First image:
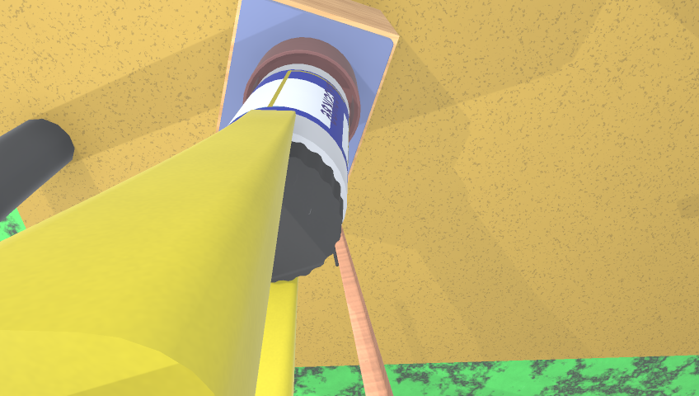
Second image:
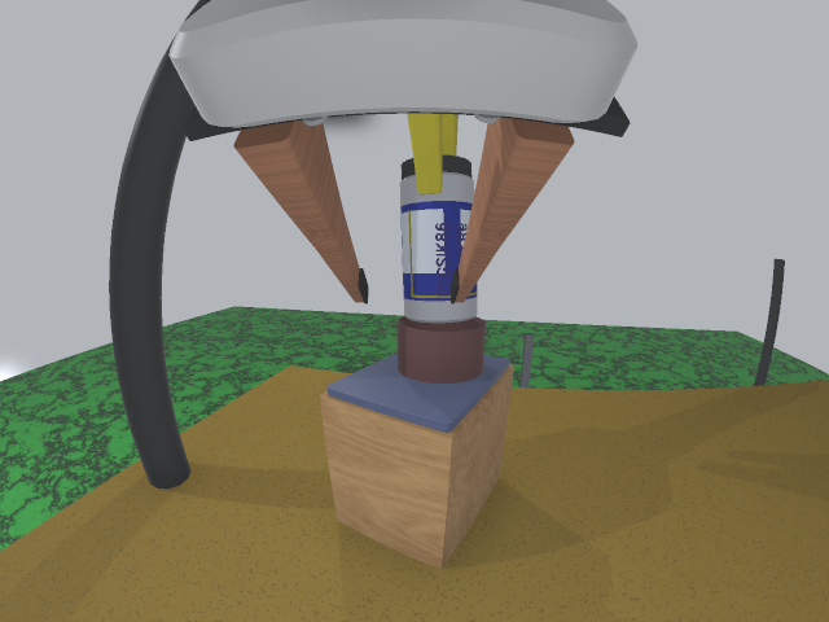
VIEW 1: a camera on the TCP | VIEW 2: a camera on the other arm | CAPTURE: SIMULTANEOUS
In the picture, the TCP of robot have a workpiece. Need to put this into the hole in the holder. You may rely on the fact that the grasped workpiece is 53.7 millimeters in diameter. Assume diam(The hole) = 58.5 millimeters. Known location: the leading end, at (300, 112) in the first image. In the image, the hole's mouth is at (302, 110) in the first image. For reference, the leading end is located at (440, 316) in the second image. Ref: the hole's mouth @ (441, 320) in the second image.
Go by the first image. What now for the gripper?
Swing the workpiece's rear end 3 degrees to the right, pivoting on its leading end. Then push it straight in.
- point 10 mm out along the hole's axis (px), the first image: (300, 116)
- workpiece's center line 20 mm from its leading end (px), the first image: (296, 125)
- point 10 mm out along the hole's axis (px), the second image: (441, 307)
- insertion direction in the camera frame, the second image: [-0.01, 0.98, 0.19]
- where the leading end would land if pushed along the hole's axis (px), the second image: (440, 320)
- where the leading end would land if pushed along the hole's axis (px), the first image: (301, 110)

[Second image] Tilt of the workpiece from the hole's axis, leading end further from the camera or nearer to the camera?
nearer

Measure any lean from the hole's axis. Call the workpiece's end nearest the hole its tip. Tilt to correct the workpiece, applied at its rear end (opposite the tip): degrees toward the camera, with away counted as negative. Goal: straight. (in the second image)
2°

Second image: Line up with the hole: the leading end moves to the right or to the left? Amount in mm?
0 mm
